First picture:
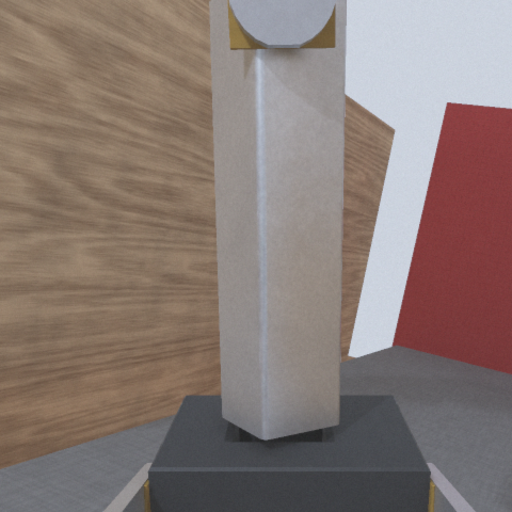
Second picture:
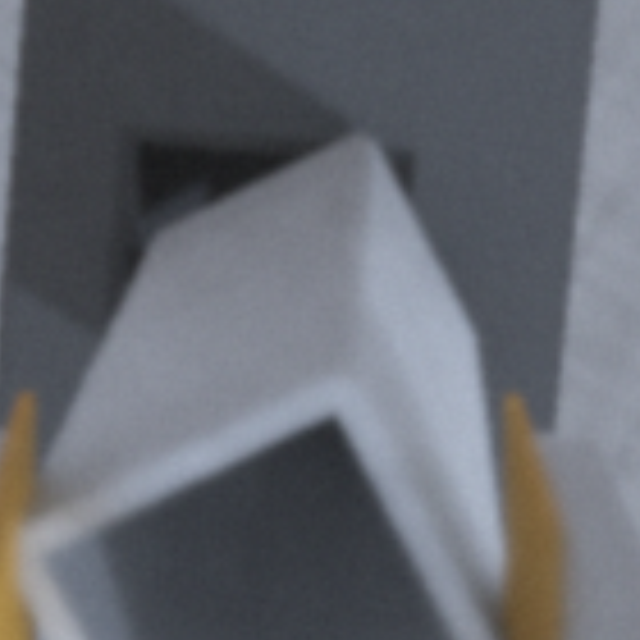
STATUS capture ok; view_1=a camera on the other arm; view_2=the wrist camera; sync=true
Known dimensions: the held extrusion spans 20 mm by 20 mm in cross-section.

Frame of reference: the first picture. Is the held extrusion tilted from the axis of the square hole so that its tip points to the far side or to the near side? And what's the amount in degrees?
3° to the near side

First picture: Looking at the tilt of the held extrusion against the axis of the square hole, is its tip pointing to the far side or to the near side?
Near side

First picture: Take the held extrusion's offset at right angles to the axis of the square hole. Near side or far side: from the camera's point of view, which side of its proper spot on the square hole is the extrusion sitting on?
Near side

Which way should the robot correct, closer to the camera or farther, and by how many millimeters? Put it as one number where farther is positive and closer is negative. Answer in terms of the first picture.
+4.7 mm

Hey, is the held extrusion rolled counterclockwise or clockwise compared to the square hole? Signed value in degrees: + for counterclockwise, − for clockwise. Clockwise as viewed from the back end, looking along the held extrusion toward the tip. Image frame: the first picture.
32

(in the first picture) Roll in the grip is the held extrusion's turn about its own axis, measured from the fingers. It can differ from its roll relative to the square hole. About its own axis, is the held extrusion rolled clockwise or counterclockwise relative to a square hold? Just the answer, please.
Counterclockwise
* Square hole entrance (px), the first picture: x=280, y=422
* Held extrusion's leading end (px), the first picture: x=279, y=420
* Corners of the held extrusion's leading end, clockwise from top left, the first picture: x=219, y=416, x=293, y=402, x=342, y=424, x=263, y=440
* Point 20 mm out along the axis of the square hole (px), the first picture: x=279, y=338
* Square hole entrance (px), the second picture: x=255, y=282
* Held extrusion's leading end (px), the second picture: x=313, y=293
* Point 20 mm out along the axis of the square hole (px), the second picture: x=254, y=335
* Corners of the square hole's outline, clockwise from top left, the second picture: x=137, y=144, x=395, y=166, x=371, y=419, x=116, y=396
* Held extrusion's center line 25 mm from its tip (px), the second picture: x=303, y=362
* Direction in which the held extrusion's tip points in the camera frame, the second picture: [0.07, -0.11, 0.99]
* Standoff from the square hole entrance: 2.3 mm
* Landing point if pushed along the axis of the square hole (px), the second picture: x=312, y=287
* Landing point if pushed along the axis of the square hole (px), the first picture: x=279, y=429

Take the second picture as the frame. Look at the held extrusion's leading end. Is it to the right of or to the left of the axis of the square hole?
Right

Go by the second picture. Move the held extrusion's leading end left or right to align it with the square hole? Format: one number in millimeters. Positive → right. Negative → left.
-4.7
